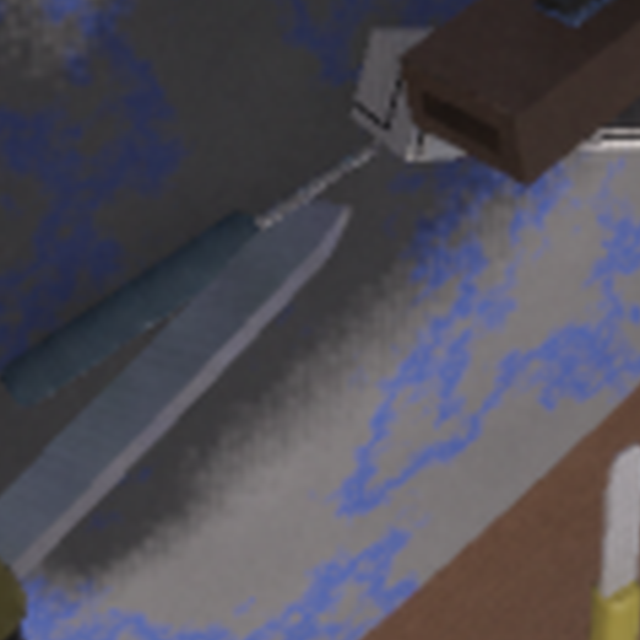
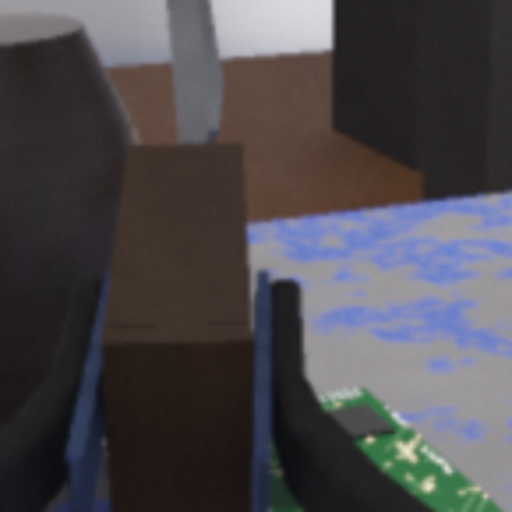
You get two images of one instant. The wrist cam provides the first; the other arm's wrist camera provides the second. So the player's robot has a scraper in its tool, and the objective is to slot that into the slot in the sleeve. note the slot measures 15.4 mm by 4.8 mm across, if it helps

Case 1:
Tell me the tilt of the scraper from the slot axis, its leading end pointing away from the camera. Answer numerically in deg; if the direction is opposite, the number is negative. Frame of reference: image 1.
+4

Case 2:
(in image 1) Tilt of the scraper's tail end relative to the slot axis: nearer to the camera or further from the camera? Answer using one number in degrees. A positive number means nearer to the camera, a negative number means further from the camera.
+4

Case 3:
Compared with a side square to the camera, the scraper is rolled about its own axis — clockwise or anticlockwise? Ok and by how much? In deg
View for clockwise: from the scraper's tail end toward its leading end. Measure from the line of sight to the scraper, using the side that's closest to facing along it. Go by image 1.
33° clockwise

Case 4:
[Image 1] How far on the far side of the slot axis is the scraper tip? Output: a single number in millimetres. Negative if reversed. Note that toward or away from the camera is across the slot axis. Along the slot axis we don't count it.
-1.1

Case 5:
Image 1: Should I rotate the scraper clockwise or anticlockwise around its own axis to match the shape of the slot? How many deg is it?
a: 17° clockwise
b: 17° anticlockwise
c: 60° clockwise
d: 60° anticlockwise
a

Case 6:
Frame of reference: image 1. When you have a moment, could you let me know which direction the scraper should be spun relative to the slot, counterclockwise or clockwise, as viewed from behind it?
Clockwise

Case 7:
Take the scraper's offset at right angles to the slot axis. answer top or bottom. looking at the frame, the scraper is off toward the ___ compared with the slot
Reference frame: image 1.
top

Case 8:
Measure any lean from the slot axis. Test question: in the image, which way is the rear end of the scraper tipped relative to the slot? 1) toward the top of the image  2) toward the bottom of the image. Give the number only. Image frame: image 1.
2

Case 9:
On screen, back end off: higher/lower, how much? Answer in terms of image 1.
Lower, 9°
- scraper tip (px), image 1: (328, 205)
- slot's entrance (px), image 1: (460, 121)
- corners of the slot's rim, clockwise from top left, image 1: (419, 88), (499, 129), (503, 156), (424, 115)
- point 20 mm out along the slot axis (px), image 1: (357, 199)
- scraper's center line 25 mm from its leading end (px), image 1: (206, 334)
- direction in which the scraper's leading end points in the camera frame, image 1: [0.69, -0.67, 0.27]
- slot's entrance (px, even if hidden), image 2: (188, 236)
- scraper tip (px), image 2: (205, 154)
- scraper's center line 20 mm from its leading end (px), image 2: (196, 79)
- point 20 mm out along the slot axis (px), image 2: (190, 166)
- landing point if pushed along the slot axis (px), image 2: (204, 238)
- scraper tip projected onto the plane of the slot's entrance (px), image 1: (457, 110)
